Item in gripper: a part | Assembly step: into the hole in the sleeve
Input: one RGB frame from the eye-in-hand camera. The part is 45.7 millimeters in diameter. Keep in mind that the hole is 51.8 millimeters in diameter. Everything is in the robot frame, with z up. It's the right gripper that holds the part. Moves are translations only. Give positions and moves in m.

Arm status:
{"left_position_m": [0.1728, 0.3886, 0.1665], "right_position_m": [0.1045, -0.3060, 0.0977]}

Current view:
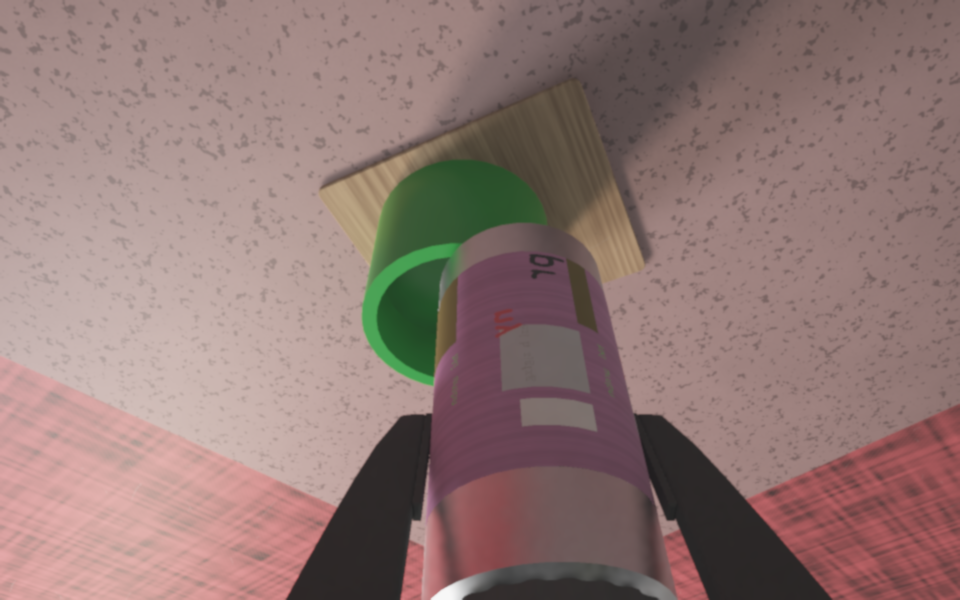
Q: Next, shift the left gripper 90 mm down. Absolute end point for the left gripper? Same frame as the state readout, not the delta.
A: [0.1728, 0.3886, 0.0765]
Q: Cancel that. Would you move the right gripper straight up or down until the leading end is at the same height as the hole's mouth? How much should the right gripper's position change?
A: [0.0000, 0.0000, -0.0002]
